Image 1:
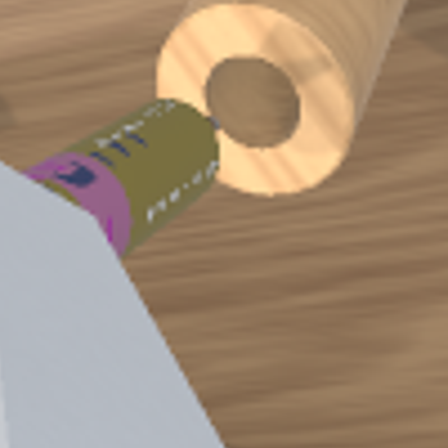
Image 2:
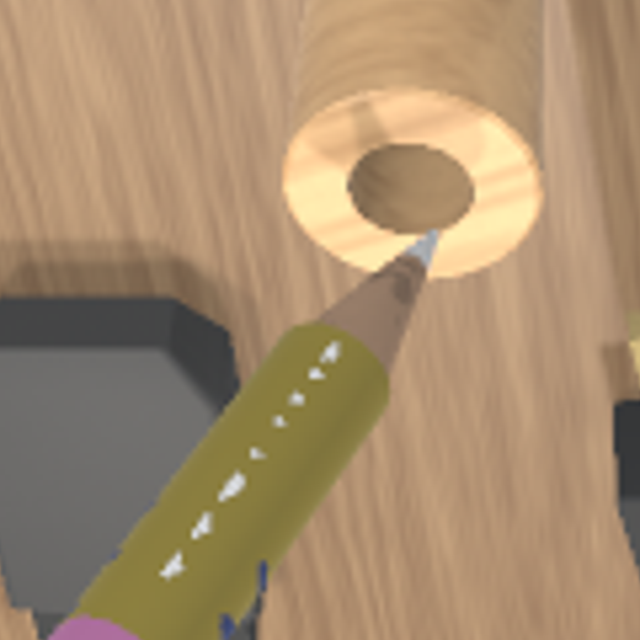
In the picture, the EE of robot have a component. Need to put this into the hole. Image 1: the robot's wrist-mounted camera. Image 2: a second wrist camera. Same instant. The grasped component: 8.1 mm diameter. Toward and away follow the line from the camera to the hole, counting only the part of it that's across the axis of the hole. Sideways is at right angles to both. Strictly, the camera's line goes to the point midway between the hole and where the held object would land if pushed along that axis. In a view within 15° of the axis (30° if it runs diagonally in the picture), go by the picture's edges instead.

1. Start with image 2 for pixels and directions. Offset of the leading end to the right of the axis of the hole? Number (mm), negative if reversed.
1.8

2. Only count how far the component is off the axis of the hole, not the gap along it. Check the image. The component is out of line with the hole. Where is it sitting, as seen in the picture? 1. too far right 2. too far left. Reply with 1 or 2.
1

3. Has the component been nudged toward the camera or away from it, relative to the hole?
Away from it

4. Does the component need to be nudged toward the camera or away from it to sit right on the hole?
Toward it

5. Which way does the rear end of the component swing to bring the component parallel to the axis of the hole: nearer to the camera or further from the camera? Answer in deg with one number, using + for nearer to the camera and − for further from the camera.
-6

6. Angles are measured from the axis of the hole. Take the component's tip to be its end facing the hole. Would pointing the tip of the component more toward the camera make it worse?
No

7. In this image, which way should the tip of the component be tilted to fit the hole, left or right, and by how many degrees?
Left, 20 degrees

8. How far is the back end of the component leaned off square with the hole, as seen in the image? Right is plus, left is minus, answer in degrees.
-20°

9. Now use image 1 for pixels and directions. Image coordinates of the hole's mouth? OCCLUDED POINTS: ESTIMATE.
(252, 102)

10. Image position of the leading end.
(214, 122)

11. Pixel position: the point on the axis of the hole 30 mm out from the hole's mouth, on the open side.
(158, 291)

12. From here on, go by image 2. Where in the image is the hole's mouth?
(410, 190)

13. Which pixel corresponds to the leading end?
(434, 234)

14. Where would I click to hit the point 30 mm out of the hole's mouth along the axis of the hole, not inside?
(386, 515)

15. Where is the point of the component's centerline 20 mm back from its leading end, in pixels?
(316, 395)

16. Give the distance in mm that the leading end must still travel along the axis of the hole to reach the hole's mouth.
0.3 mm

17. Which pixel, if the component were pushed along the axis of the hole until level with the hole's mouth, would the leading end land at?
(434, 231)

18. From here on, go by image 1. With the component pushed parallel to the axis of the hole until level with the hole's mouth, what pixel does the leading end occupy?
(215, 121)
